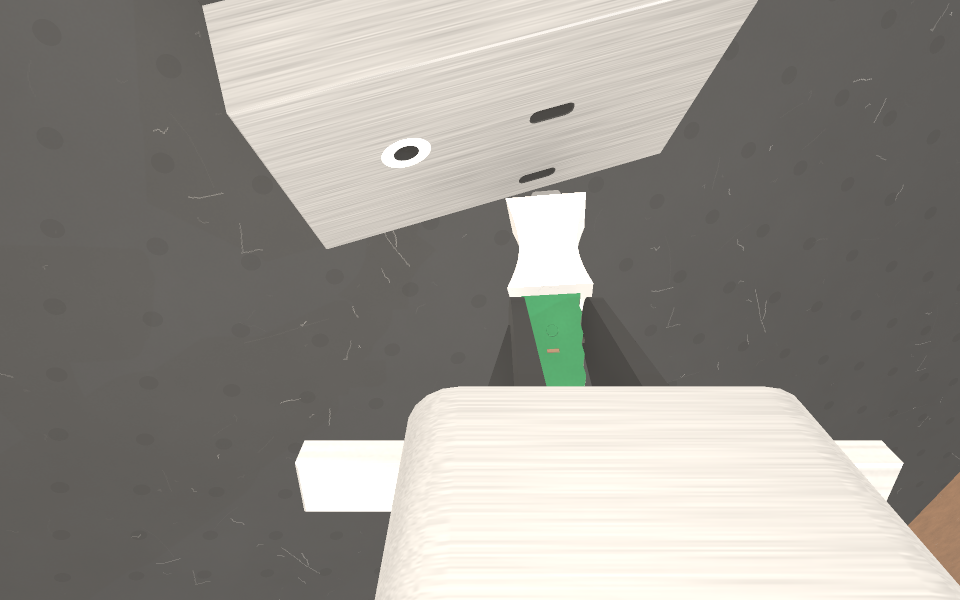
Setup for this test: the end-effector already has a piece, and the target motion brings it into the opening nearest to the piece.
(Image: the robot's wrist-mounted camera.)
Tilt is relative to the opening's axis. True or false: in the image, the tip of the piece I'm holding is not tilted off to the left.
True
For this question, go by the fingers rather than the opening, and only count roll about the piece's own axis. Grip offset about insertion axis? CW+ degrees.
-9°
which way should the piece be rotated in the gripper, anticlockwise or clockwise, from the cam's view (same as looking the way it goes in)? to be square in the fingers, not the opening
clockwise
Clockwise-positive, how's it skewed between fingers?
-9°
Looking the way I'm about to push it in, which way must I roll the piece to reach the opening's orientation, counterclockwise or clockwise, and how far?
Clockwise, 9°.
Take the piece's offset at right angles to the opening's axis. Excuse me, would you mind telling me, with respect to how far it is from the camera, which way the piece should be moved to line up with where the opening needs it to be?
Farther from the camera
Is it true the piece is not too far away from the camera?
Yes
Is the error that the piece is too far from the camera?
No
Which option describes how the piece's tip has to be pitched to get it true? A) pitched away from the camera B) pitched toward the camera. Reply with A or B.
B
